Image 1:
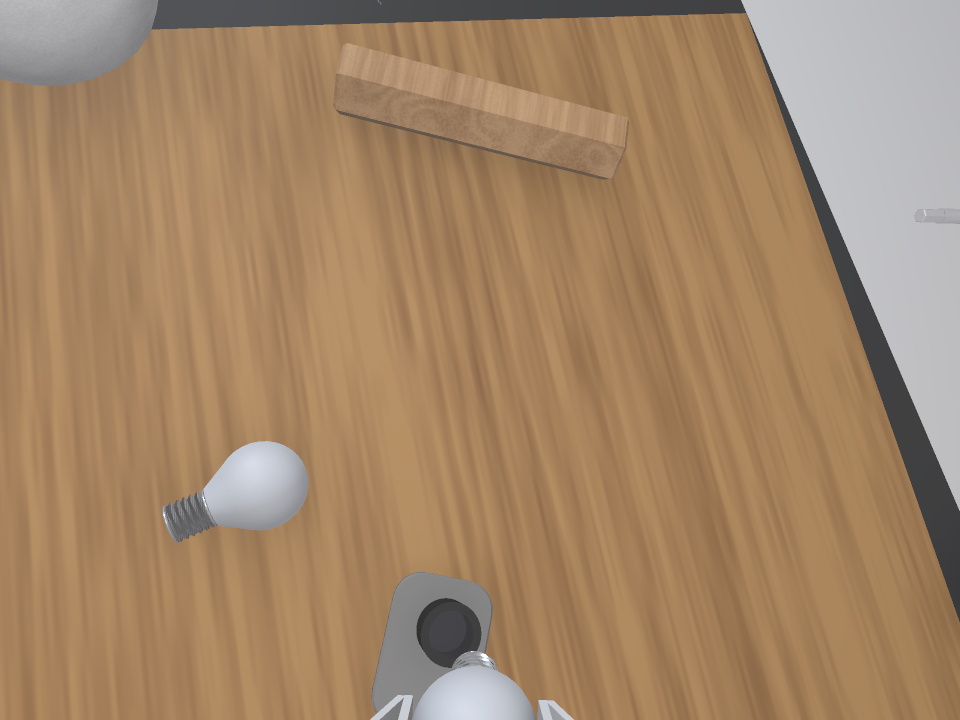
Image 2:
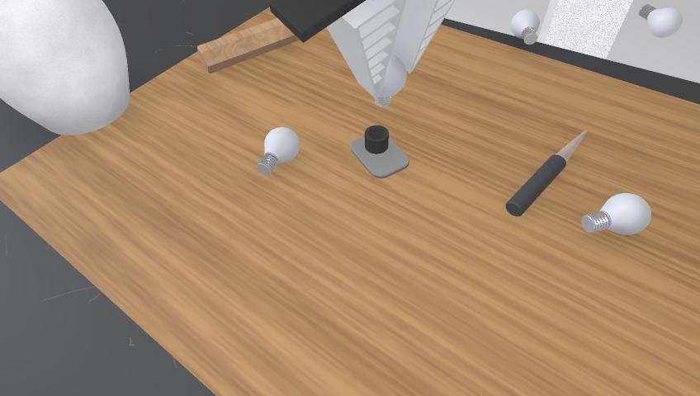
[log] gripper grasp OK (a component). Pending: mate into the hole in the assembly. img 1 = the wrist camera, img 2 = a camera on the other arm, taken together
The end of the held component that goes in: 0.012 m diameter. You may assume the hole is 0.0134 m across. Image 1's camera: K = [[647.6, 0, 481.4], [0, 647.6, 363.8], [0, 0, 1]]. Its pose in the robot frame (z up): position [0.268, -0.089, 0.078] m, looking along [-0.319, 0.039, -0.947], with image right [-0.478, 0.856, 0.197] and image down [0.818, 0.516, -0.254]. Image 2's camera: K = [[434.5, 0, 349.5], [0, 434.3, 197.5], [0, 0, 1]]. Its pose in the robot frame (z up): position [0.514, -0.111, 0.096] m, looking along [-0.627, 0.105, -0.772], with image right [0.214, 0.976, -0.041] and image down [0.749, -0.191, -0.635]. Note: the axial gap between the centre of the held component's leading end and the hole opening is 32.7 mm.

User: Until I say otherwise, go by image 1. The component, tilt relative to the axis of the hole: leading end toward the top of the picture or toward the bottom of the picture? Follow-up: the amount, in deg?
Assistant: 15° up
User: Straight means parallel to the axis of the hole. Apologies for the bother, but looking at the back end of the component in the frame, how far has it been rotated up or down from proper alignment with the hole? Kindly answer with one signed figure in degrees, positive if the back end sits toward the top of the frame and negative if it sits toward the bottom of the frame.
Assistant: -15°
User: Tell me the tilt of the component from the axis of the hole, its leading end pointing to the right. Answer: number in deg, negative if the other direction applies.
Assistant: 10
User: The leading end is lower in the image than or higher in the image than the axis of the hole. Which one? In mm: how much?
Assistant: 5 mm lower
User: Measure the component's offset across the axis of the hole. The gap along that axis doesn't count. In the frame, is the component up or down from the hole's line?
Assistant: It's down from the line in the frame.
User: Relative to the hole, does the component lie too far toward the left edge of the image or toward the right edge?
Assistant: It lies too far toward the right edge.
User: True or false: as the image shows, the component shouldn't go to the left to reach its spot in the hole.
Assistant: False
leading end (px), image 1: (474, 673)
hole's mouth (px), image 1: (451, 634)
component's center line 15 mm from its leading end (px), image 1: (474, 705)
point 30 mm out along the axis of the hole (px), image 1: (469, 651)
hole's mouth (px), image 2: (376, 133)
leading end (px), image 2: (382, 100)
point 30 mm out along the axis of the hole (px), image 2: (376, 101)
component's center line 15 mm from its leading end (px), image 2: (384, 87)
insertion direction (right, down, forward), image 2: [0.04, 0.63, 0.77]
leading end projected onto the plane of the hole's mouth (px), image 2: (381, 135)
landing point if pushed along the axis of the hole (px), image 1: (453, 651)
